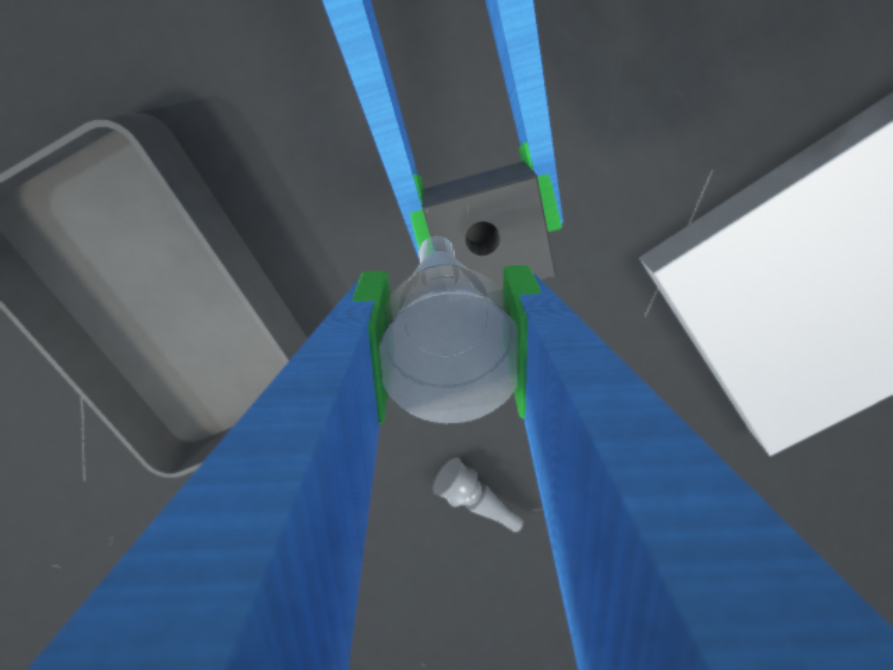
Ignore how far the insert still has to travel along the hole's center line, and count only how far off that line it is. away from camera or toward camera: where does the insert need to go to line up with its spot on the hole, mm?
away from camera, 2 mm
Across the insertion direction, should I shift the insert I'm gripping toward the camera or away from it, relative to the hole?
I should shift it away from the camera.
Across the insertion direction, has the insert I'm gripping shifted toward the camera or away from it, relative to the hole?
It has shifted toward the camera.
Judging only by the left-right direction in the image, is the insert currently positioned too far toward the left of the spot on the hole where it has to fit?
Yes
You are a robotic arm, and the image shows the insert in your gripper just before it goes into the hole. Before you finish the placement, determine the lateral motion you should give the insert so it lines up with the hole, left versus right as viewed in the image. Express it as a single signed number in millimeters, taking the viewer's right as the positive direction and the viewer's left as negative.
+12 mm
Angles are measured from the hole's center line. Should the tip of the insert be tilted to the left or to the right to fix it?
The tip should be tilted to the right.
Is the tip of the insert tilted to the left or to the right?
The tip is tilted to the left.
